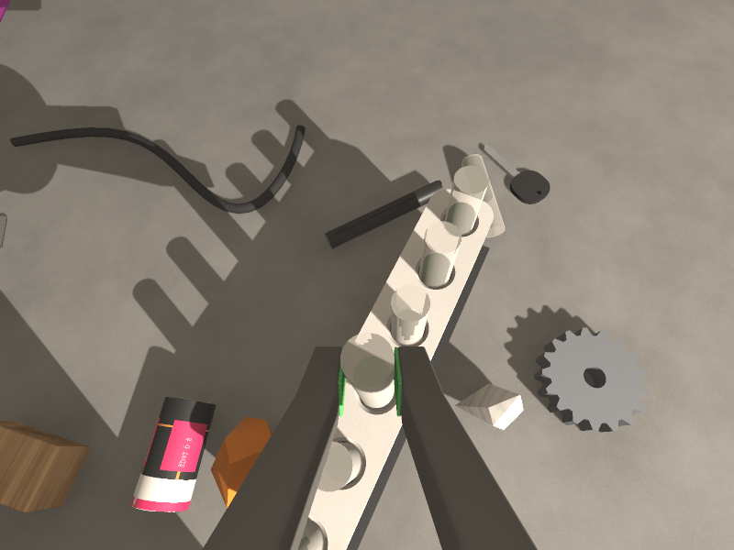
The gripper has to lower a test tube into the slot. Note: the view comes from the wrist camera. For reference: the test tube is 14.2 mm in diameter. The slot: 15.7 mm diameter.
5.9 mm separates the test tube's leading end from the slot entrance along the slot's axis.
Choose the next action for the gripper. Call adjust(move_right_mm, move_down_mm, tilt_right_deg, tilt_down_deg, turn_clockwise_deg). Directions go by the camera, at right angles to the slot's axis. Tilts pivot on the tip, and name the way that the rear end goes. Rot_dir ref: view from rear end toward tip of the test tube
adjust(0.0, -0.1, 0, 0, 0)
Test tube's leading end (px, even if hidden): [376, 389]
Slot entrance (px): [376, 391]
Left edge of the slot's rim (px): [357, 391]
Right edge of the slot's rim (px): [396, 390]
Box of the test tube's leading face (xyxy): [360, 373, 392, 406]
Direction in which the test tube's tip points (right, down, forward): [0.06, 0.40, 0.92]
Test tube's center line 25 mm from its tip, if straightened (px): [373, 379]
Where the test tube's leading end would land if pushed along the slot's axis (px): [377, 391]
